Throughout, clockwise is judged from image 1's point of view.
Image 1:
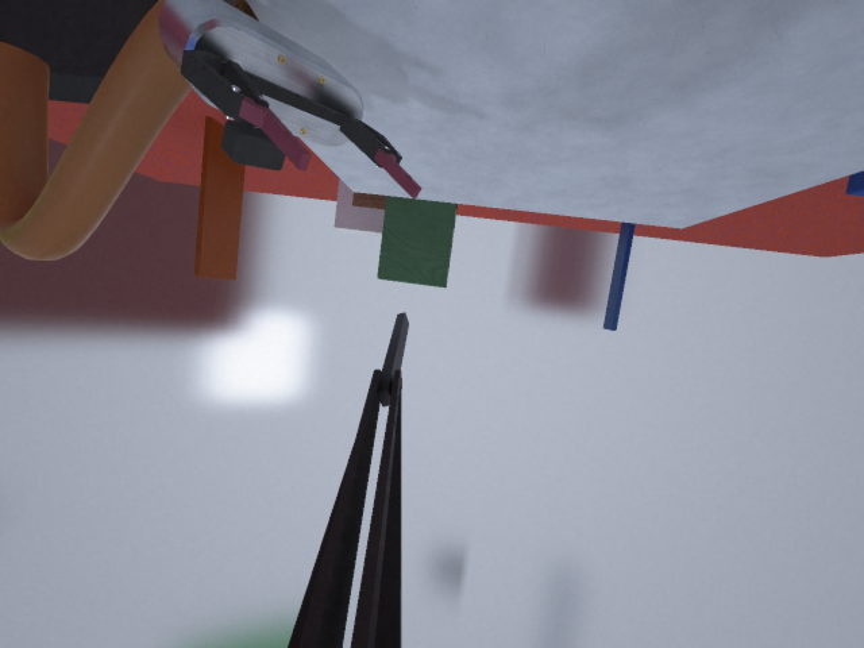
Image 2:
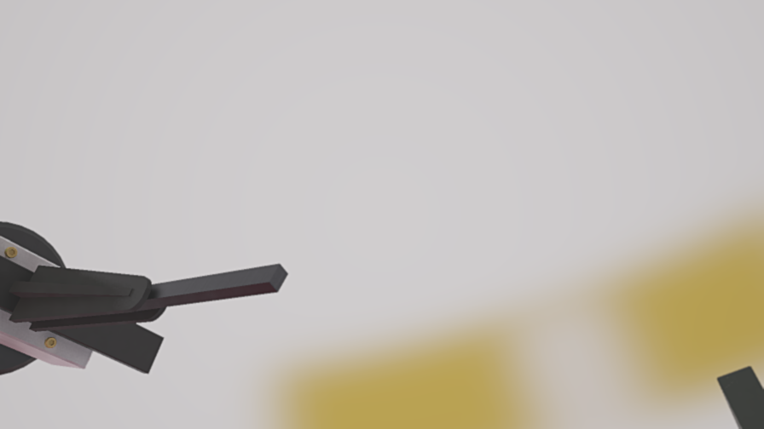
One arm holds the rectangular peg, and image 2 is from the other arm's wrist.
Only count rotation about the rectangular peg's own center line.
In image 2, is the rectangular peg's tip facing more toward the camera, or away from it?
Toward
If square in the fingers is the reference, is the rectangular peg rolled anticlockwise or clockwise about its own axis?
Anticlockwise
